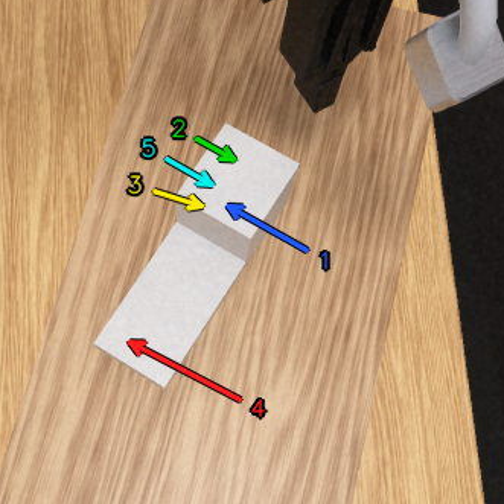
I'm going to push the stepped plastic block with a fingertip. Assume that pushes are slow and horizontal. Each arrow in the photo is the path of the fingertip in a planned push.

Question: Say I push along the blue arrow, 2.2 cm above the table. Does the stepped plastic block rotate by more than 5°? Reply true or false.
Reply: true
